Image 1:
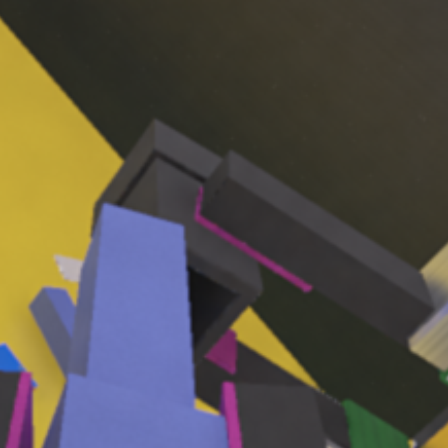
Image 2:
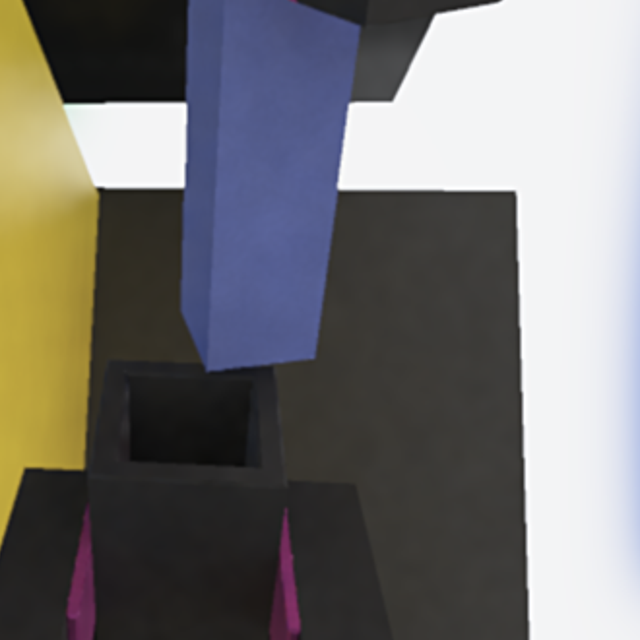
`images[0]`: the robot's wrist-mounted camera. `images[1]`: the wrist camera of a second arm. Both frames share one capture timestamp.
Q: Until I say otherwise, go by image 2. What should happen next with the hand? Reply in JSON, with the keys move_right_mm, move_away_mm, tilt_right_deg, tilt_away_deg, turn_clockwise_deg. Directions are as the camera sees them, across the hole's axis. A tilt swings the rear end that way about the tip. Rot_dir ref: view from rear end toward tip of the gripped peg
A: {"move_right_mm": -6.6, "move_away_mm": -14.5, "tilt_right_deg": 0, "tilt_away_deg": 0, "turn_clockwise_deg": 15}
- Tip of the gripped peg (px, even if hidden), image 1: (130,247)
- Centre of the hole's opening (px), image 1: (175,305)
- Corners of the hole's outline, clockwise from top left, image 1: (163,253), (238,295), (186,355), (114,315)
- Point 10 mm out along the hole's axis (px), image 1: (176,337)
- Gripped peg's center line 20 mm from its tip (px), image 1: (128,309)
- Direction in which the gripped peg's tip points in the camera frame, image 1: [0.12, -0.48, 0.87]
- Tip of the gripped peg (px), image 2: (244,335)
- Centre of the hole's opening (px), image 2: (188,415)
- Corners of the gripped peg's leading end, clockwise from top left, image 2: (185,314), (276,303), (309,359), (209,371)
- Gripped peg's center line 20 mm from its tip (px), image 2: (255,201)
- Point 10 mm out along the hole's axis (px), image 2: (190,350)
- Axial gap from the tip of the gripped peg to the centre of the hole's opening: 2 mm
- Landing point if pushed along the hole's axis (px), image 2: (243,350)
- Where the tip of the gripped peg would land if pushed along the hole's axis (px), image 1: (131,240)

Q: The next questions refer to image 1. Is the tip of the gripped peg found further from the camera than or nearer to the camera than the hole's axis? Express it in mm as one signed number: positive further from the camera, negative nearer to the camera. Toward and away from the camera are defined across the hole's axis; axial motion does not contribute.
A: -14
